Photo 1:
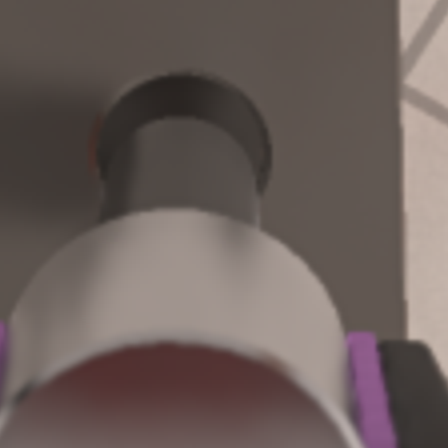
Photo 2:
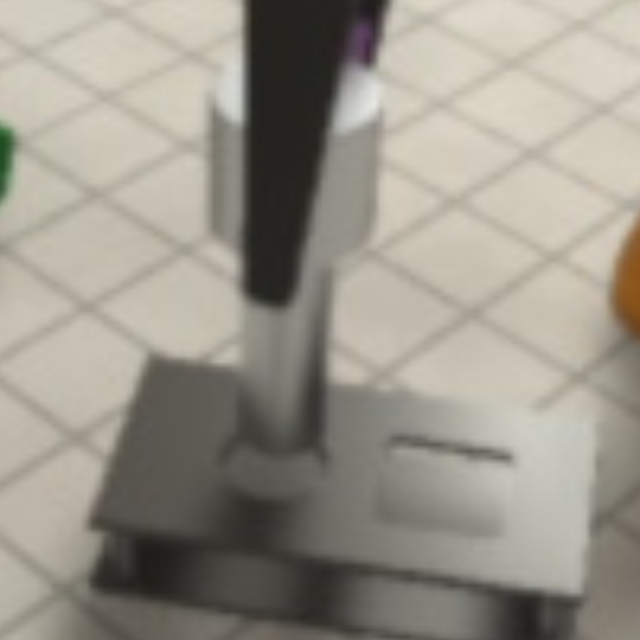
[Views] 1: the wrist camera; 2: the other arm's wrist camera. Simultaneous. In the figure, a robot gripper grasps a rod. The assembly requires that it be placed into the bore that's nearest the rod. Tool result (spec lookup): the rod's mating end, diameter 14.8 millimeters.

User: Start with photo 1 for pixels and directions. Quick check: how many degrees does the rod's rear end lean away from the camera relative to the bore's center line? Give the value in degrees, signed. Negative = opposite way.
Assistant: -0.2

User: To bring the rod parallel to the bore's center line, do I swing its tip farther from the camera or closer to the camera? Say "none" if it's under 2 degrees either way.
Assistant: none
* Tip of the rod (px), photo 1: (180, 190)
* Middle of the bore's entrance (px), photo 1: (179, 157)
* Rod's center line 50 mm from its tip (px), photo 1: (173, 416)
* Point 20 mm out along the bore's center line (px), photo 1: (177, 224)
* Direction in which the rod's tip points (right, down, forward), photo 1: [-0.01, -0.24, 0.97]
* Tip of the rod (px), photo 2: (281, 427)
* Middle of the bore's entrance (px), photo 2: (273, 460)
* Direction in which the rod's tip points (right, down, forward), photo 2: [-0.04, 0.78, 0.63]
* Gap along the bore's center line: 7.6 mm
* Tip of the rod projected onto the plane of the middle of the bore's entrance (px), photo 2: (279, 460)
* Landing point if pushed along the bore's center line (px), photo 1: (181, 166)
